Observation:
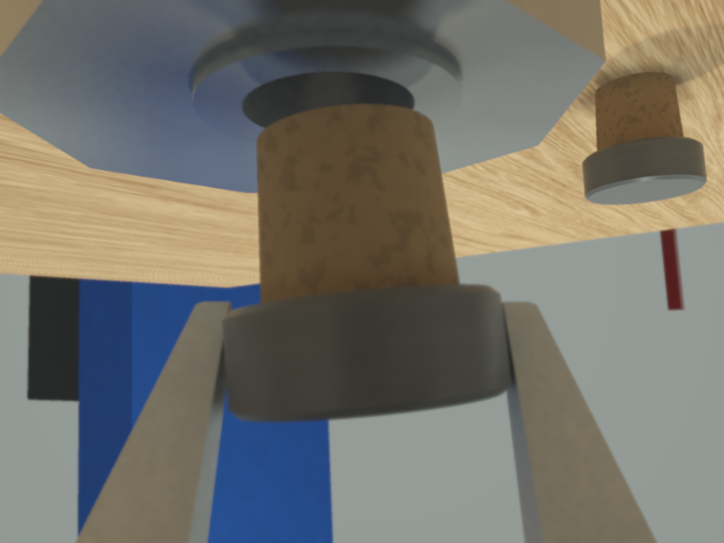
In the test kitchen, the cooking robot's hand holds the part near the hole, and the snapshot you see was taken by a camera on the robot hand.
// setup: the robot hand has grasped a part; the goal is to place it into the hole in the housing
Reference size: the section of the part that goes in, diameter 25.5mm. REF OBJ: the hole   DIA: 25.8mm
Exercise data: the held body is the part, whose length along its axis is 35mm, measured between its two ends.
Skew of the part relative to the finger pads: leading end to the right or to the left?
Left
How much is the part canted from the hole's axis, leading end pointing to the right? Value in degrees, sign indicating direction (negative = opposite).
-3
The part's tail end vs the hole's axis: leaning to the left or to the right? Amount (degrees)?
Right, 3°
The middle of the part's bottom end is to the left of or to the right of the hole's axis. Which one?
Right
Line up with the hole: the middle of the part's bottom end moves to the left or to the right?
Left
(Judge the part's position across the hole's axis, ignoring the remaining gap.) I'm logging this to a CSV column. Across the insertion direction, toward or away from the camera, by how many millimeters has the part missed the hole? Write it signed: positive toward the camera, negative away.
8.6
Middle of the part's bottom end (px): [345, 139]
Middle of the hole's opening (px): [329, 108]
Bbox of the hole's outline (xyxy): [241, 71, 414, 137]
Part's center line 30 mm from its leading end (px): [366, 362]
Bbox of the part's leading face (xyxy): [256, 103, 433, 165]
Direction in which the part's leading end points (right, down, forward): [-0.10, -0.99, 0.12]
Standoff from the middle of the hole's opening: 7.7 mm
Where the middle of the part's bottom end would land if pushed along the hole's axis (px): [343, 84]
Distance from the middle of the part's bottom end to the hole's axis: 8.9 mm
